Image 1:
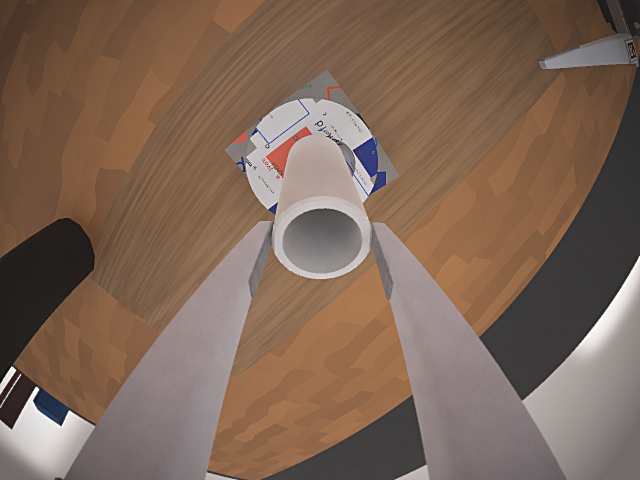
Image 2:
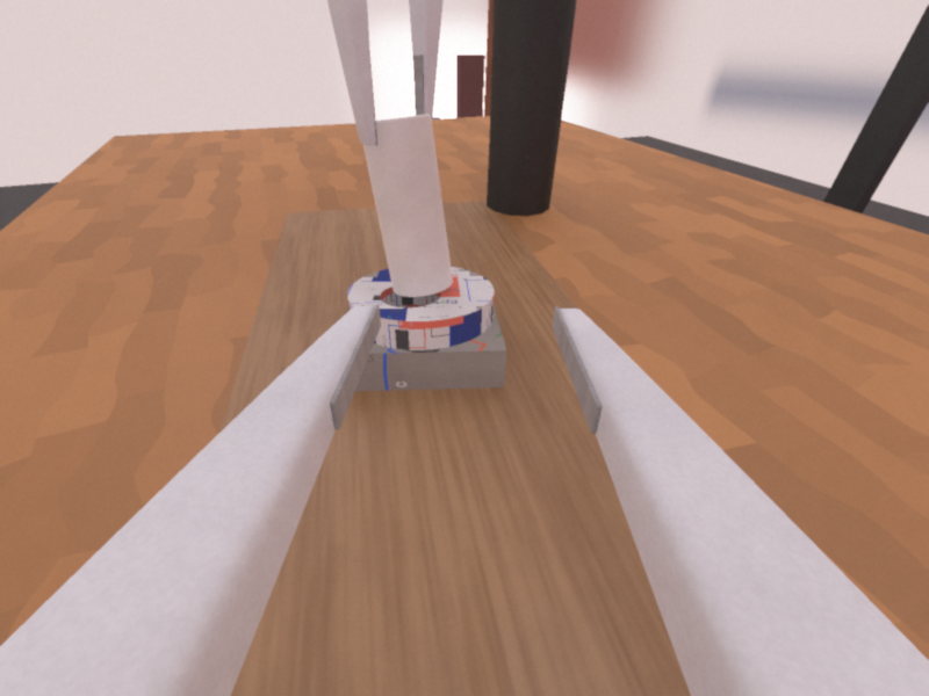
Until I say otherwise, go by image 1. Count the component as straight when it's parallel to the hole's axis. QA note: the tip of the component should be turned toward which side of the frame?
Right
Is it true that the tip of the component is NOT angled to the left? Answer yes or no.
no
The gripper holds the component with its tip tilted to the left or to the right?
The tip is tilted to the left.
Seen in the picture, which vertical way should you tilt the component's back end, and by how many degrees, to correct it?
Up, 6.3°
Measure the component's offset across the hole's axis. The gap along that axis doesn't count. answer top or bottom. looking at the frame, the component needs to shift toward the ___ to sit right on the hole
bottom
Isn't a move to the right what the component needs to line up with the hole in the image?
Yes
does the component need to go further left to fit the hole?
no
